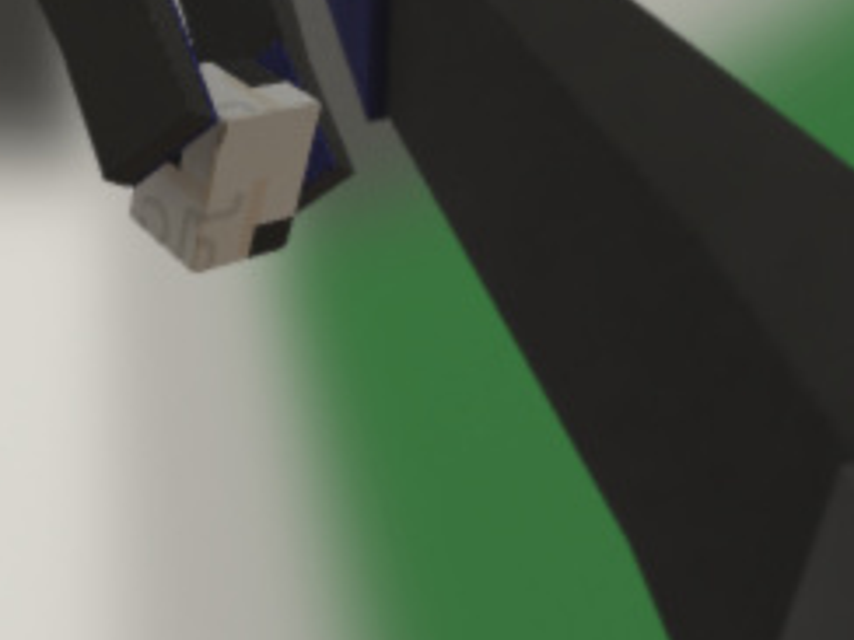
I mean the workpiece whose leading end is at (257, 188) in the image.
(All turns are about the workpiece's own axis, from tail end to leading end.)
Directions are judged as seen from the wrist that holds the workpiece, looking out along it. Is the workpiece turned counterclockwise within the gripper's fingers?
no
